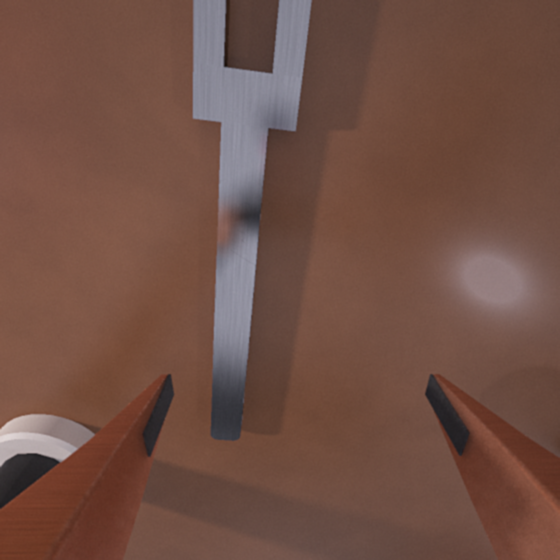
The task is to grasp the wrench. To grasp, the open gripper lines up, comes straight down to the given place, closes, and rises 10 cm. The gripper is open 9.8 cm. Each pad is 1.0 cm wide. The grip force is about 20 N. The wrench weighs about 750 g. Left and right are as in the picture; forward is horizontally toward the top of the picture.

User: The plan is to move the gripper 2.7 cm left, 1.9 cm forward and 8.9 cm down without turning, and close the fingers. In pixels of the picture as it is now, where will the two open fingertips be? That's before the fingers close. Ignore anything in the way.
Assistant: [165, 256] and [326, 257]

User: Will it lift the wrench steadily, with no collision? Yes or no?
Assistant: Yes
